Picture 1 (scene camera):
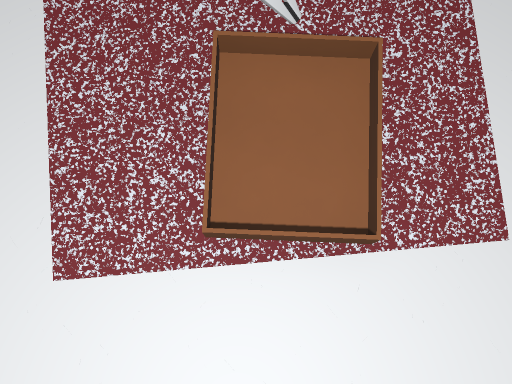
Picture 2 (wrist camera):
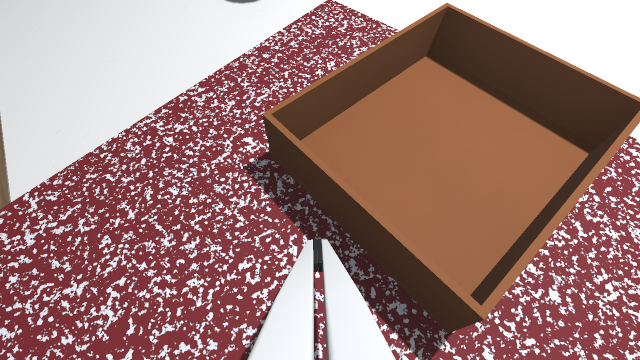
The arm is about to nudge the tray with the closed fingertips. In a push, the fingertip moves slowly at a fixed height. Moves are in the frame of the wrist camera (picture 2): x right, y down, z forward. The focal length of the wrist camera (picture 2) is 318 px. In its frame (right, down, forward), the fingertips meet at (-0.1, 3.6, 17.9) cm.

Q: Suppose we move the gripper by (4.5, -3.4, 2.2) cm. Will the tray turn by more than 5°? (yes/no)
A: no

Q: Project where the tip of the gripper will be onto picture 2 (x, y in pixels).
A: (389, 181)
